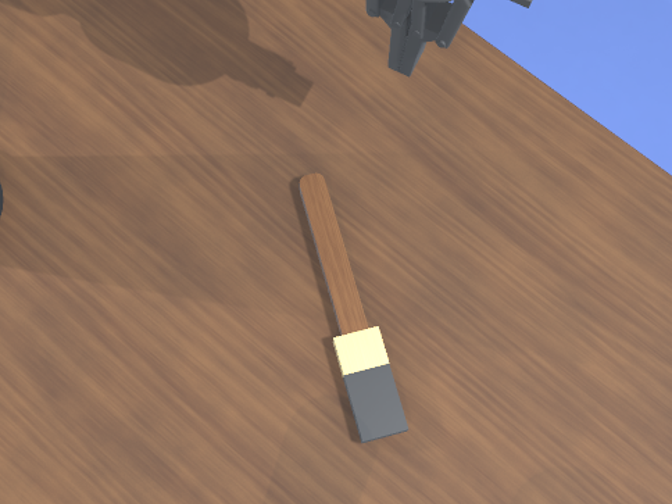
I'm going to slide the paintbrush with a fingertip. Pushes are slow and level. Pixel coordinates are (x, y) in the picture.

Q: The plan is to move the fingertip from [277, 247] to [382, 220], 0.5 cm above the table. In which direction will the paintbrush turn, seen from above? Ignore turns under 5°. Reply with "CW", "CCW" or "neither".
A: CW
